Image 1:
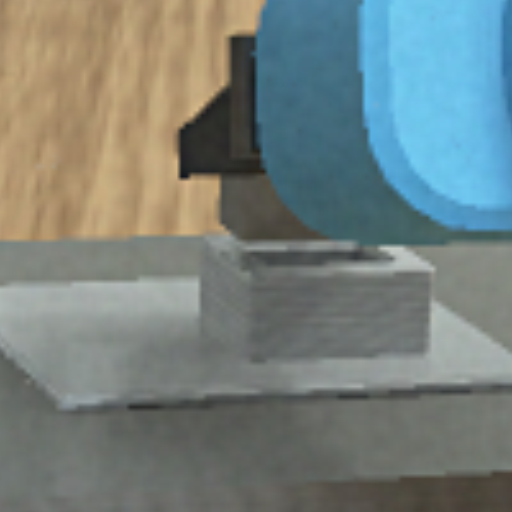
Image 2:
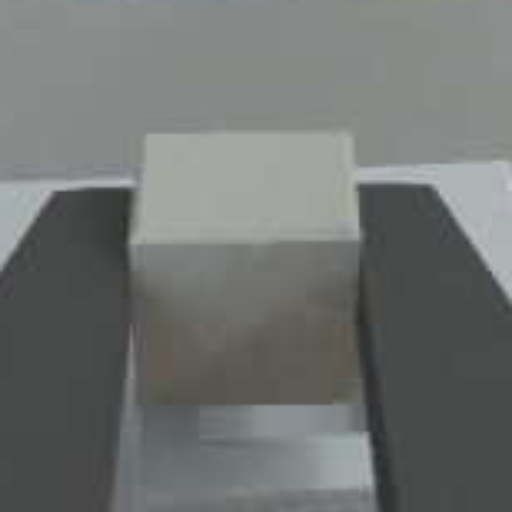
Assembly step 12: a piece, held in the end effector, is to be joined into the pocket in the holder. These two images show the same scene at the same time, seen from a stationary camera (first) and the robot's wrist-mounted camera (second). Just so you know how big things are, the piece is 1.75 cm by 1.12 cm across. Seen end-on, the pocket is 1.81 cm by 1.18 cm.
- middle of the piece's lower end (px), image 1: x=287, y=234
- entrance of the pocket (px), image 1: x=317, y=252
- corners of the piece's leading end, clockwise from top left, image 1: x=222, y=226, x=329, y=224, x=351, y=241, x=244, y=243
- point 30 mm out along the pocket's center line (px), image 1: x=330, y=47
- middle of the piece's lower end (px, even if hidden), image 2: x=243, y=351
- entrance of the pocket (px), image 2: x=301, y=366
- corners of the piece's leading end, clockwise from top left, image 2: x=151, y=304, x=334, y=301, x=340, y=401, x=144, y=405
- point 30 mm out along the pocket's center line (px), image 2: x=309, y=106
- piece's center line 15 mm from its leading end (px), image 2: x=244, y=226
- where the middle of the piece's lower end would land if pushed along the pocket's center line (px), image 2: x=243, y=374
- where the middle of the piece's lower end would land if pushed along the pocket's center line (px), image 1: x=286, y=254
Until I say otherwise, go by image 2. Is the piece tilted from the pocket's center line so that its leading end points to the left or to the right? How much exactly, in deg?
0°
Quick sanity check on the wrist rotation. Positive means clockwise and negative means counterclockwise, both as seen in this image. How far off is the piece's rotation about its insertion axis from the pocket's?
2°
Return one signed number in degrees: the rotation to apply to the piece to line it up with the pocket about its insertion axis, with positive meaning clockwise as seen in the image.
-2
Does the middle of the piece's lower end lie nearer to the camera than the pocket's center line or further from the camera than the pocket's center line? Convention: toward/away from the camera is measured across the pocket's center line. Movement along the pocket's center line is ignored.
nearer
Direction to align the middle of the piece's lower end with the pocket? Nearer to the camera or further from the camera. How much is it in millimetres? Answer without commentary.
0.9 mm further
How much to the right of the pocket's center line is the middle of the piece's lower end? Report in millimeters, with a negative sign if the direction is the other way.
-5.1
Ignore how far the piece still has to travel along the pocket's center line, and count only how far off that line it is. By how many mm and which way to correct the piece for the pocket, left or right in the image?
5.1 mm right
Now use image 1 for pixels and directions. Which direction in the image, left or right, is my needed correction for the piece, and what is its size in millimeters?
Right, 4.5 mm
